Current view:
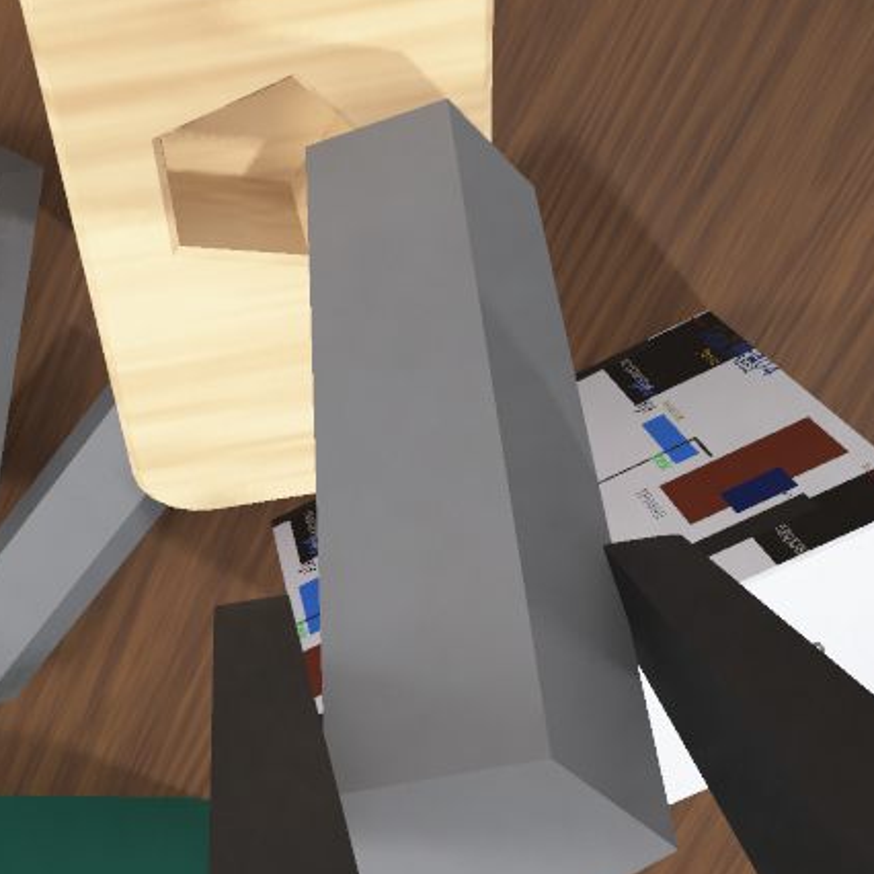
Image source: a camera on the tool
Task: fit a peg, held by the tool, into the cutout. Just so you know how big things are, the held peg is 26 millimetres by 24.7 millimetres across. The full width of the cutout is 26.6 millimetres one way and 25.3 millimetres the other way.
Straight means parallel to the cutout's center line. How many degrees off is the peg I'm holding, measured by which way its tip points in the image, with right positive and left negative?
9°
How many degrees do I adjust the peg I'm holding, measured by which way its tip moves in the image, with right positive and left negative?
-9°
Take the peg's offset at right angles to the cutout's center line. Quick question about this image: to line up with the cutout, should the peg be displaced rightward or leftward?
It should be displaced leftward.
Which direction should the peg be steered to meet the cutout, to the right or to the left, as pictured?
It should be steered to the left.
